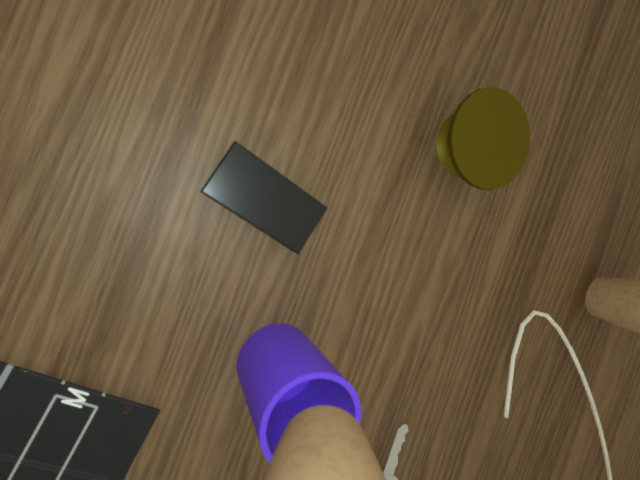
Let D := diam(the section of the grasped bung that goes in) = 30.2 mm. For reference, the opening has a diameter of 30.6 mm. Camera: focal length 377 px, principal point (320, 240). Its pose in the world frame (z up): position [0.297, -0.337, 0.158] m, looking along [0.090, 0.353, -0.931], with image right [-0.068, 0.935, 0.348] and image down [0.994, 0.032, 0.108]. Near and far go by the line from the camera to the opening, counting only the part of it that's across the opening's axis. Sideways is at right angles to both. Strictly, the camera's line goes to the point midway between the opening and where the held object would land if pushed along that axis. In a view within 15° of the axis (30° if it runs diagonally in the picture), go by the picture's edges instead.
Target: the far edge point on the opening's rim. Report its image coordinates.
(332, 458)
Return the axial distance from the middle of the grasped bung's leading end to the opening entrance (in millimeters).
14
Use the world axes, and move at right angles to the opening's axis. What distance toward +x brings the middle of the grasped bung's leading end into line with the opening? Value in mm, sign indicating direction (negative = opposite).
1
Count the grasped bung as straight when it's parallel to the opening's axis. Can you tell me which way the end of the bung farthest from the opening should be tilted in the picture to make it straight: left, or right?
Right
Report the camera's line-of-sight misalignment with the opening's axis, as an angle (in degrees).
37
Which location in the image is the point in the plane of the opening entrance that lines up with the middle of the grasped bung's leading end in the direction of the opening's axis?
(308, 422)
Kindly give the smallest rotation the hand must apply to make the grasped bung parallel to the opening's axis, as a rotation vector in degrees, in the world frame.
[-21, 5, 0]
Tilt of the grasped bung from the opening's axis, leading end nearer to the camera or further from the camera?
Further
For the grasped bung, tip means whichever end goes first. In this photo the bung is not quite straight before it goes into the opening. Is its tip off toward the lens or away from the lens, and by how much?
Away from the lens, 15°
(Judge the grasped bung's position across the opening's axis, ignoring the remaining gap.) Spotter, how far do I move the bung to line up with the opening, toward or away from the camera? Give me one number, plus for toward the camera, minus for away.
-1 mm
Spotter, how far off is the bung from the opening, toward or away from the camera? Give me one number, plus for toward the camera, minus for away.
+1 mm
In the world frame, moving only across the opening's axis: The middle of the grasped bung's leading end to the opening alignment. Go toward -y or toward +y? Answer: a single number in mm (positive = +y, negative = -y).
1
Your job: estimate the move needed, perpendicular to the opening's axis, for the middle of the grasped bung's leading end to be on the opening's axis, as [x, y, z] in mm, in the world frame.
[0.8, 1.4, 0.0]
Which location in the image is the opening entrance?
(312, 424)
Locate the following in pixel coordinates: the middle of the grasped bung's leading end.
(323, 449)
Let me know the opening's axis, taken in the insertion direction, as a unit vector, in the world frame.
[0.00, 0.00, -1.00]
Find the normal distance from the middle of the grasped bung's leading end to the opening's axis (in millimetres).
2
